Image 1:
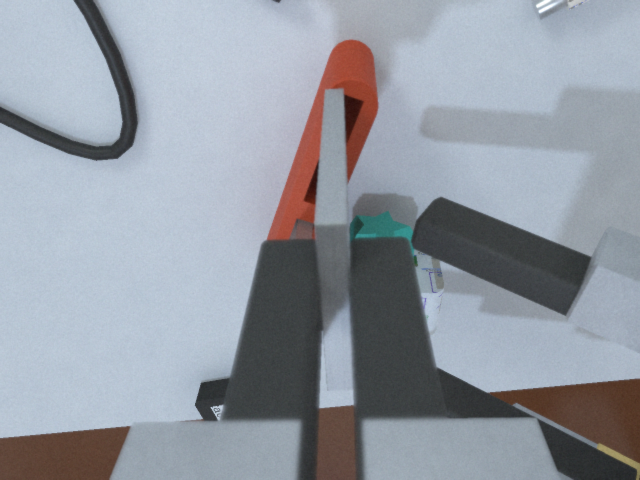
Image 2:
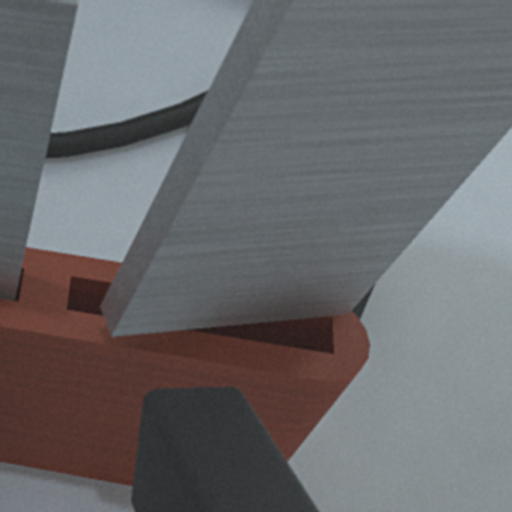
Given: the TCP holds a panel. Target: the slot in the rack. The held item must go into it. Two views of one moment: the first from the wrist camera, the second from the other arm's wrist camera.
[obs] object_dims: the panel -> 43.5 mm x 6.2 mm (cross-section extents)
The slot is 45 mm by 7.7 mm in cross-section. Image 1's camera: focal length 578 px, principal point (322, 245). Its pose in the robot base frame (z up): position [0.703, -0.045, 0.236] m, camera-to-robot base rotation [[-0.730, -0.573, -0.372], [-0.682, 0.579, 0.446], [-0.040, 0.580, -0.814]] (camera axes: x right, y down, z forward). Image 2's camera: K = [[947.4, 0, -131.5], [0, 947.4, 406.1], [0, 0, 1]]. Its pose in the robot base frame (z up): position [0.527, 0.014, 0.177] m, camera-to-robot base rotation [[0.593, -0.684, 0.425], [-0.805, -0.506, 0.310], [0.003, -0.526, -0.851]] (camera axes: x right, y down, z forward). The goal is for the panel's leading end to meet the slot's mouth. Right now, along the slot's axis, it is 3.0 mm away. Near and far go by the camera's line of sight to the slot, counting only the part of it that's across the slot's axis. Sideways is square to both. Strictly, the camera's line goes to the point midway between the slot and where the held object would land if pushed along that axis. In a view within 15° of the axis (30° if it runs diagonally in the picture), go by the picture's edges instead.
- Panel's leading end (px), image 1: (337, 150)
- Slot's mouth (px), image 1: (331, 154)
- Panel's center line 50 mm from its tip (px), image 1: (336, 214)
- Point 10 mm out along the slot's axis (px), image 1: (331, 167)
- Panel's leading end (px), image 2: (225, 311)
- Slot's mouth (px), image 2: (199, 314)
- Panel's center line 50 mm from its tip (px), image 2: (393, 67)
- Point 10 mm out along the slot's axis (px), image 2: (217, 276)
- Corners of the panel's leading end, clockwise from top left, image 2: (99, 307), (332, 286), (347, 314), (110, 337)
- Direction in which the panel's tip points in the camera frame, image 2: [-0.10, 0.52, 0.85]
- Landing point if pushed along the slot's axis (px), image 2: (219, 321)
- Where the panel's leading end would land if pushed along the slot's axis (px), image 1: (337, 146)
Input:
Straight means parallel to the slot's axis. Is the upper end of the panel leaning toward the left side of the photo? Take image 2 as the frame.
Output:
No
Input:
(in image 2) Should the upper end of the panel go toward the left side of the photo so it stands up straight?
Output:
Yes
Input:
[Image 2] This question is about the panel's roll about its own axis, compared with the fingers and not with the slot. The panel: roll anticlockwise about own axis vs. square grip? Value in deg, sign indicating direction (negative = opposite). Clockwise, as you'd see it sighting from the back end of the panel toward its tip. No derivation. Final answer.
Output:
1
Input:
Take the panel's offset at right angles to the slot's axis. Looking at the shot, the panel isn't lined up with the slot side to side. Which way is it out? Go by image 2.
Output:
Right
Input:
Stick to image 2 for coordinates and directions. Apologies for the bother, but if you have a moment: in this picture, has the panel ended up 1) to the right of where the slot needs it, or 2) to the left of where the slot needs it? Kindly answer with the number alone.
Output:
1
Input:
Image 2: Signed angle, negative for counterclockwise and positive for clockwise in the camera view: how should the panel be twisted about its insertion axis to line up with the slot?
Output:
22°
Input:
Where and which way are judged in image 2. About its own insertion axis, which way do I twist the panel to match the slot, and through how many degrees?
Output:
Clockwise, through 22 degrees.
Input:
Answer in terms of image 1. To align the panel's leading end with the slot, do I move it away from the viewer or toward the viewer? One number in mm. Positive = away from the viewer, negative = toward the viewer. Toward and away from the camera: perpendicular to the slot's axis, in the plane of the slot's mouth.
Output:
3
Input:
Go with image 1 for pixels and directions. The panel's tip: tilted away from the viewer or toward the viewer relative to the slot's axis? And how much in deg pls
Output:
Away, 5°
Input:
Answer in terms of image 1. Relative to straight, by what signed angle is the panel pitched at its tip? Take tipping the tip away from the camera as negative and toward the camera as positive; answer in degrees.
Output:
-5°
